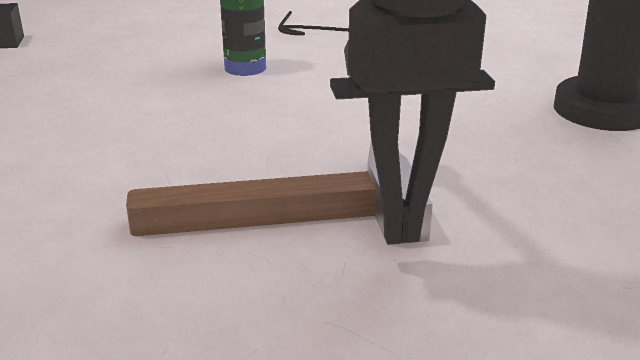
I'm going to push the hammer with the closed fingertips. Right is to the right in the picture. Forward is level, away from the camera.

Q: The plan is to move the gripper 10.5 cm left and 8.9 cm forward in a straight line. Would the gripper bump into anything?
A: Yes
